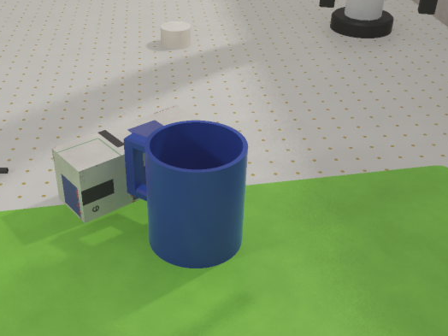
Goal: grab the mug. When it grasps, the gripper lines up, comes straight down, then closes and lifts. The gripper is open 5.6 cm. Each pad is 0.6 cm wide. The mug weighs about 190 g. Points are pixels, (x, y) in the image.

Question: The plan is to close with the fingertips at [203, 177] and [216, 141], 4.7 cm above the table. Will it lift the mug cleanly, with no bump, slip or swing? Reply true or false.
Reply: true
